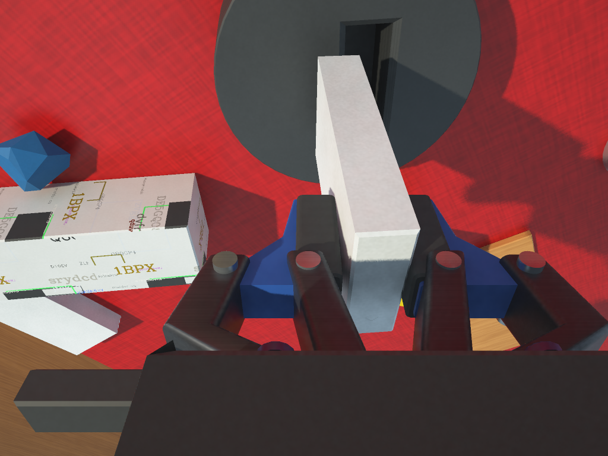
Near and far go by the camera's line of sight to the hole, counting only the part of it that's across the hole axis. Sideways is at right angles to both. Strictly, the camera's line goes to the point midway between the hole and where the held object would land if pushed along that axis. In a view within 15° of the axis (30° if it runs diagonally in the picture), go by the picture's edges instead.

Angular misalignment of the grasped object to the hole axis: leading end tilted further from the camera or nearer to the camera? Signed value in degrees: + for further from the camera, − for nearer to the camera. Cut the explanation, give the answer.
-2
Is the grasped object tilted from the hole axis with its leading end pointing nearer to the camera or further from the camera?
Nearer
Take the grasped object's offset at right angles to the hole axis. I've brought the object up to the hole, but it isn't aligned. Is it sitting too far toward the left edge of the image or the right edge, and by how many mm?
The left edge, 11 mm
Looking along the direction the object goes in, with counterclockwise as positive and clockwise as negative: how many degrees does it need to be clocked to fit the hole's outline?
2°
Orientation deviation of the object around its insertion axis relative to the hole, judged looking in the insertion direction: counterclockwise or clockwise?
clockwise
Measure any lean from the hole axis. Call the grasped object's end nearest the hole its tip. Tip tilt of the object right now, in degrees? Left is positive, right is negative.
-2°
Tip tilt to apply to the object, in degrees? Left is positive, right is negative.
+2°
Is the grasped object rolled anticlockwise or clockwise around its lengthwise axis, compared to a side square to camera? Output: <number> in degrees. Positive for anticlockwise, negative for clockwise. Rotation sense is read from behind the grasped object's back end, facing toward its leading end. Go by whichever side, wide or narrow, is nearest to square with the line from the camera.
-14
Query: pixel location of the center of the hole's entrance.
(366, 85)
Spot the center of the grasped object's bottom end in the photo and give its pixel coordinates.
(335, 108)
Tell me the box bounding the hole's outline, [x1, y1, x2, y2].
[342, 25, 394, 135]
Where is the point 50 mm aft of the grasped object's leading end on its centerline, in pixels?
(363, 230)
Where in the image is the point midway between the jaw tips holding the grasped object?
(361, 215)
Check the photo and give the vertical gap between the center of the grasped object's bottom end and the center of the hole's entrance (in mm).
9 mm
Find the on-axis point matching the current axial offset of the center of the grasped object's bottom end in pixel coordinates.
(372, 100)
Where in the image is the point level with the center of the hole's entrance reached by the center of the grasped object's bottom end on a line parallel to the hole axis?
(331, 93)
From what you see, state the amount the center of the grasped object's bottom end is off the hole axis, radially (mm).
11 mm
